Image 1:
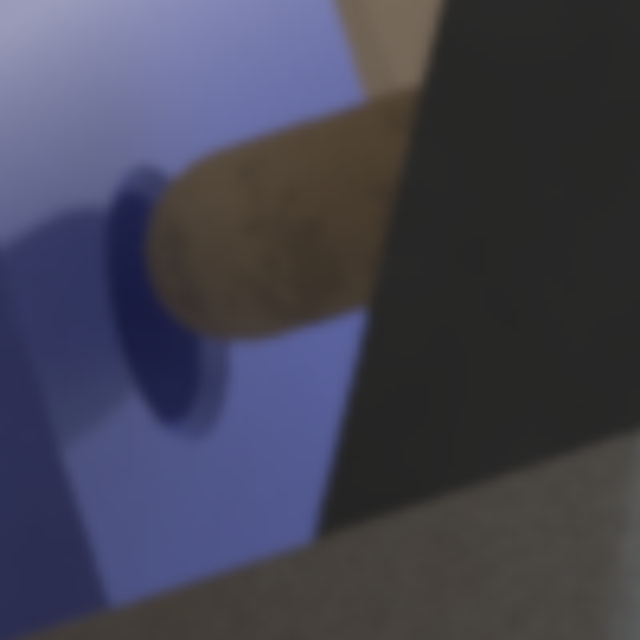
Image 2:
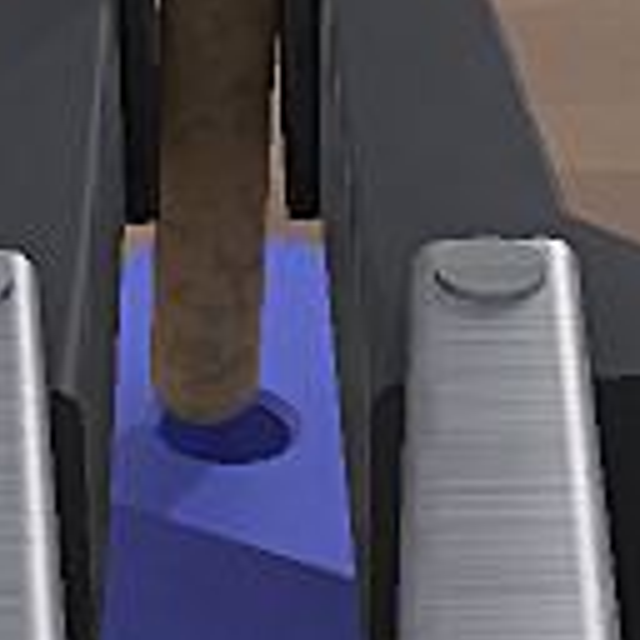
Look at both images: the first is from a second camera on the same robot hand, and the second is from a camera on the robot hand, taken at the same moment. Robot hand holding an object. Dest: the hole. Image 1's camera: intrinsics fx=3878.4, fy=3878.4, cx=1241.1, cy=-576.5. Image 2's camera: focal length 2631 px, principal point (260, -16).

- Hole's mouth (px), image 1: (169, 302)
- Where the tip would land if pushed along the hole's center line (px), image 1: (154, 272)
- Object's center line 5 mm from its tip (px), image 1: (286, 230)
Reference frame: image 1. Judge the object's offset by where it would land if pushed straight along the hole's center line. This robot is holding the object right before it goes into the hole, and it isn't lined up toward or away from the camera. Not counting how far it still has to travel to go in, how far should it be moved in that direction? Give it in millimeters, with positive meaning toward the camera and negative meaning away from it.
-1 mm
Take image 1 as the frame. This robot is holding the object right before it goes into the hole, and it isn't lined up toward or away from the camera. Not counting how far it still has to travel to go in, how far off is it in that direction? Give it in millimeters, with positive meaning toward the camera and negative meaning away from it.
+1 mm
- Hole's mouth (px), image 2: (224, 421)
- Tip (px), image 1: (158, 270)
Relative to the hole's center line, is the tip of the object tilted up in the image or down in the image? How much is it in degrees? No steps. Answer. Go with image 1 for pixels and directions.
Down, 2 degrees
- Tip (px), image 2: (203, 416)
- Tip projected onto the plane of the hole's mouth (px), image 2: (203, 419)
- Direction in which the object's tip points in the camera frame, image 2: [-0.04, 0.93, 0.36]
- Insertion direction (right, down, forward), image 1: [-0.96, 0.27, 0.08]
